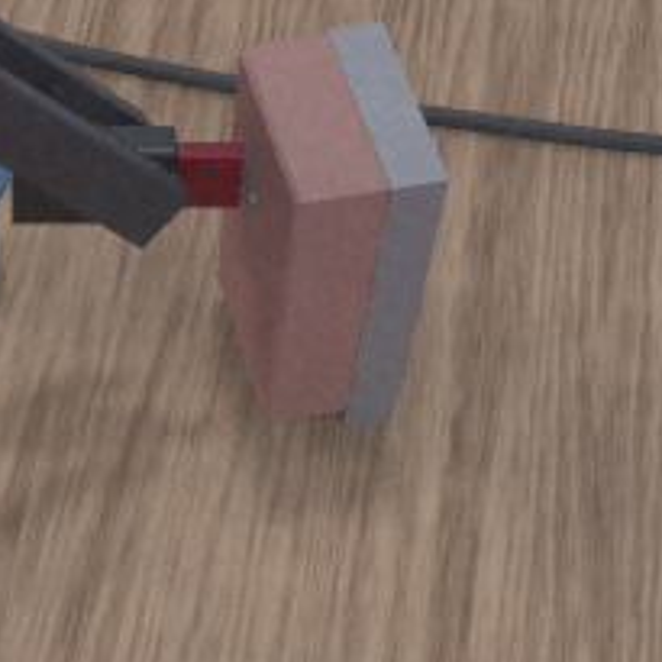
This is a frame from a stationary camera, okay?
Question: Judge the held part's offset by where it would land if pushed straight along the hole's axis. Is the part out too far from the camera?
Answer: No

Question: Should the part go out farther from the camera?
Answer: Yes

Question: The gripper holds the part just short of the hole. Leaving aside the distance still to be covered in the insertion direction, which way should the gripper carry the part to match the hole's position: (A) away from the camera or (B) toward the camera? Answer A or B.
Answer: A

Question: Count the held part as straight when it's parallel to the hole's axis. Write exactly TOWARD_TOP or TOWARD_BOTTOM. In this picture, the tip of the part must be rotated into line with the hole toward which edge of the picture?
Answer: TOWARD_TOP

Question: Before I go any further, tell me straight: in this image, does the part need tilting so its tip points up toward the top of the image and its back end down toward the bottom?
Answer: Yes

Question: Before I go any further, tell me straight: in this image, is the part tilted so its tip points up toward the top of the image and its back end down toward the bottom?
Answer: No

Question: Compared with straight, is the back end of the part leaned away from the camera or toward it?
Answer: Away from the camera

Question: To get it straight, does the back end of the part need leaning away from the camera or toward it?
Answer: Toward the camera

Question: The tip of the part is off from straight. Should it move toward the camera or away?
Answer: away
